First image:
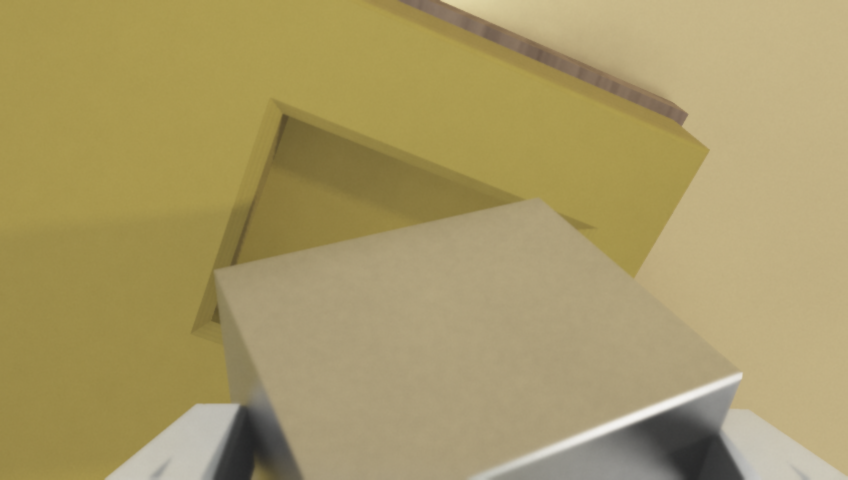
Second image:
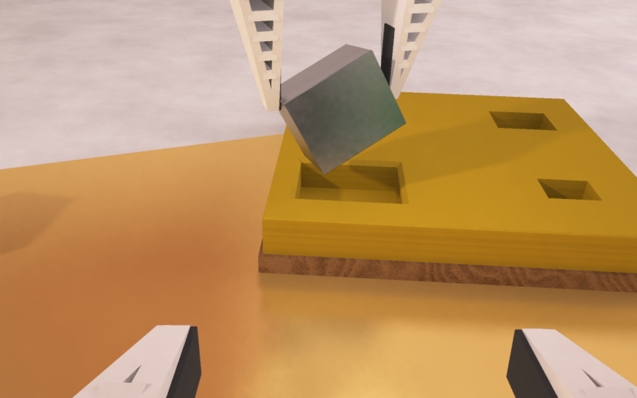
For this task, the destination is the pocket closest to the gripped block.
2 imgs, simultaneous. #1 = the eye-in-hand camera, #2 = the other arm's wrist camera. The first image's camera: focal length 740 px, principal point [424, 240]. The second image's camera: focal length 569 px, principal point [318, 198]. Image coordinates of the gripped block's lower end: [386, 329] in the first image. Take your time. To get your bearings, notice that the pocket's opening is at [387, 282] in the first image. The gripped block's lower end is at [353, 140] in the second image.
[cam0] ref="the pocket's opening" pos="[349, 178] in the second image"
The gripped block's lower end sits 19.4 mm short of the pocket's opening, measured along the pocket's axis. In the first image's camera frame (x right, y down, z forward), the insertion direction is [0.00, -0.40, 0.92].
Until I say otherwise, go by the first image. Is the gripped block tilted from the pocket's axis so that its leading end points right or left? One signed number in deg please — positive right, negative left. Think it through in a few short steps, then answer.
Leading end at [386, 329]
20 mm back along its center line: [470, 454]
If it were straight, that would be at [376, 440]
The difference has a component of 97.3 px right
At about 10.53 px/mm, that's 97.3 / 10.53 = 9.2 mm
Its rear end leans asin(9.2 / 20) = 27° that way, so its leading end points left
=> -27
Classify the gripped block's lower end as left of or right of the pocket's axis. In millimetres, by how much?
right, 0.5 mm
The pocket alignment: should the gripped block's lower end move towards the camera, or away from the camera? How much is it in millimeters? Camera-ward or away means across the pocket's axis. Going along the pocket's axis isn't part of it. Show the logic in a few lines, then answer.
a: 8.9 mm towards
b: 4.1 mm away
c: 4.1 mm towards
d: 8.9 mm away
The first image: leading end at [386, 329], pocket at [387, 282]
The second image: leading end at [353, 140], pocket at [349, 178]
Let g be the gap along the axis, d the offset away from the first image's camera, and s the offset to the right in the first image
s ≈ 0.5 mm
In the first image it looks 5.4 mm out along the axis: 0.46 g + 0.89 d = 5.4
In the second image it looks 15.4 mm out along the axis: 0.88 g + 0.44 d - 0.15 s = 15.4
Solving: g = 19.6 mm, d = -4.1 mm
=> b
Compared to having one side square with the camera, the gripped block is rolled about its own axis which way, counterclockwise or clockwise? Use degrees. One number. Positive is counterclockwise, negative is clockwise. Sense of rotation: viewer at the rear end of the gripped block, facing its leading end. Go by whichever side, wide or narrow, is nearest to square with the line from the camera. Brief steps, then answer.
Across its leading end, its midline runs from [226, 374] to [521, 291]
Square to the camera, that would run from [250, 422] to [516, 240]
So it's rolled about 26° clockwise
=> -26
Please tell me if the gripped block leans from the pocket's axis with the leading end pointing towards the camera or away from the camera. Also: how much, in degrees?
towards, 9°
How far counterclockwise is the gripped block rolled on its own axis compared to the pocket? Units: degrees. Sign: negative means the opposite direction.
22
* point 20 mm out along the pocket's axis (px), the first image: [380, 359]
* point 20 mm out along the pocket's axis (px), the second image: [351, 135]
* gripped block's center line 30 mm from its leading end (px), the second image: [319, 75]
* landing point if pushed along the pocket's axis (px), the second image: [350, 183]
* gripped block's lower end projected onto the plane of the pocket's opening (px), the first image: [393, 258]
